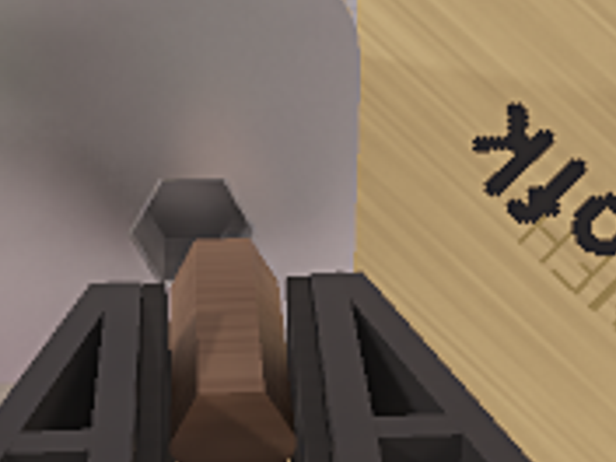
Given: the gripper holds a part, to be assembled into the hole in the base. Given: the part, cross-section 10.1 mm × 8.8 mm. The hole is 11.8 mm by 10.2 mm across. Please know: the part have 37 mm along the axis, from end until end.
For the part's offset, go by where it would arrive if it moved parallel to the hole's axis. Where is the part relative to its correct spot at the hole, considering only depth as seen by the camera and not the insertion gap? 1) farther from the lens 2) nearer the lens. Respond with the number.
1

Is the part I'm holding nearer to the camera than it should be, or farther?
It's farther than it should be.

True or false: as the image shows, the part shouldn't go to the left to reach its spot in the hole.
False
